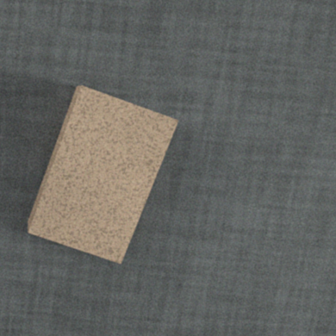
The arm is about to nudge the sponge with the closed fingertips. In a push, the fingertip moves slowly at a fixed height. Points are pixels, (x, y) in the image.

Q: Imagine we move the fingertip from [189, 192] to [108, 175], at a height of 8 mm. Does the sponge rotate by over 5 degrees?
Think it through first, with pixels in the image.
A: In the image, it goes mostly left.
The center of mass is at [98, 174].
The push's line passes through the center of mass.
Pushing left, through the center of mass, slides it with almost no turn.
Answer: No
